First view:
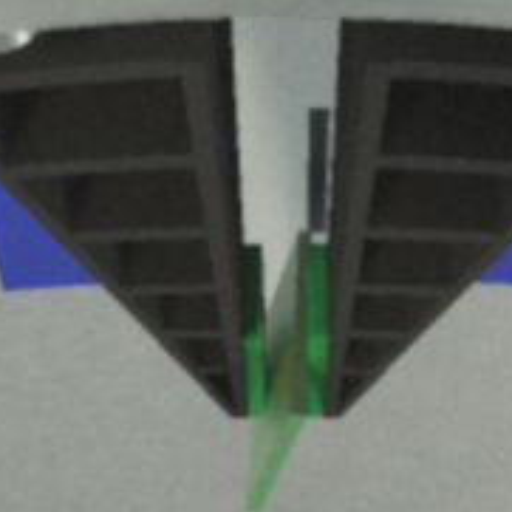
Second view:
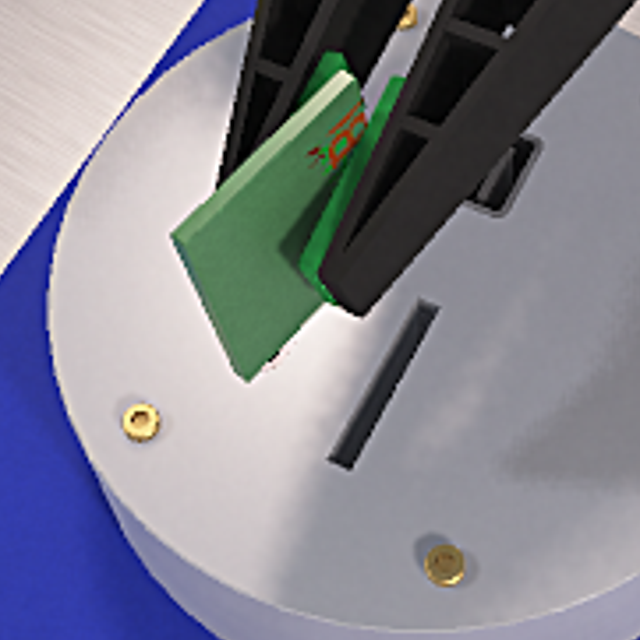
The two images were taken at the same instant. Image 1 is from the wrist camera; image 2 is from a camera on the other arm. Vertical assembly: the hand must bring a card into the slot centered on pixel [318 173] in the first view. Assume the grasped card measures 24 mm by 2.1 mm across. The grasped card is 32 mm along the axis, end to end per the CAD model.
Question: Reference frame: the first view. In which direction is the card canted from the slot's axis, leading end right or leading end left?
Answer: right
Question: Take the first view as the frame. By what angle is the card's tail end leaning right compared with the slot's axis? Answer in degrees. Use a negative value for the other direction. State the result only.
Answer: -2
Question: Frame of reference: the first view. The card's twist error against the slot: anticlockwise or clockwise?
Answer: The twist error is clockwise.
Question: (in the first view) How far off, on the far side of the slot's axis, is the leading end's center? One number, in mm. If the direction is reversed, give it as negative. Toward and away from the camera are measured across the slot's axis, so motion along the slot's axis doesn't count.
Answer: 4.5
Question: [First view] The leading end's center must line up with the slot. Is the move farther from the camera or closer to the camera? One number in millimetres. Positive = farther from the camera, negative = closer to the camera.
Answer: -4.5
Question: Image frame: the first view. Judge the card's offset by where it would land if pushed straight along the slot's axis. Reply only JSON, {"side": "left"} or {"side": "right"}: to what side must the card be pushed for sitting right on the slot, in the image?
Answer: {"side": "right"}
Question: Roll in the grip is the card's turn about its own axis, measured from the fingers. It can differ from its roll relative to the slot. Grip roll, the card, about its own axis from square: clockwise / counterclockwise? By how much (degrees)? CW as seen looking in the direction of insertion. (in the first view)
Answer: 15° clockwise
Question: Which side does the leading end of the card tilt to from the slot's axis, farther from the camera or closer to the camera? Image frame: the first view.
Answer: closer
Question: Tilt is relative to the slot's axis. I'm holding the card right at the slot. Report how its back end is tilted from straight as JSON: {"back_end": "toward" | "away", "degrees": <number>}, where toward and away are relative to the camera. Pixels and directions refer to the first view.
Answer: {"back_end": "away", "degrees": 4}
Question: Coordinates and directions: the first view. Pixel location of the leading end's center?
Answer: (283, 286)
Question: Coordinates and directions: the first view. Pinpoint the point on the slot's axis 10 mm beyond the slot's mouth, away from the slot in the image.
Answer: (319, 209)
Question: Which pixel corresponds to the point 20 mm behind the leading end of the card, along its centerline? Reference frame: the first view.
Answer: (277, 393)
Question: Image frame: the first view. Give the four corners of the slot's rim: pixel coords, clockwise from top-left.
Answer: (308, 107), (330, 107), (326, 233), (306, 233)
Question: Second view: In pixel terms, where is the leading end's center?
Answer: (314, 302)
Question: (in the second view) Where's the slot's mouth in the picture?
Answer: (385, 380)
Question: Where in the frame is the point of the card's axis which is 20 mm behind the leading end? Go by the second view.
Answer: (285, 215)
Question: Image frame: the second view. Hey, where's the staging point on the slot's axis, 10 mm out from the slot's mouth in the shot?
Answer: (381, 343)
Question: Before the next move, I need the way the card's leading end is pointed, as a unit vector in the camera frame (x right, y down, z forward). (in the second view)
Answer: [0.12, 0.54, 0.83]
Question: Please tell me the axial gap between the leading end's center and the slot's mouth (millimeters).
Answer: 23.1
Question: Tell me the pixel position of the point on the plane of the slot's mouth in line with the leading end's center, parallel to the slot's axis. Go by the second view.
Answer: (329, 394)
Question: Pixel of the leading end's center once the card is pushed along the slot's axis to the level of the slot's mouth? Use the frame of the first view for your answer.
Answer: (283, 196)
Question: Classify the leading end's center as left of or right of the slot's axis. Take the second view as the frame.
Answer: left
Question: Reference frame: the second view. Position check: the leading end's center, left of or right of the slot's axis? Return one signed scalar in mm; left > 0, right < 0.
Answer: 7.1
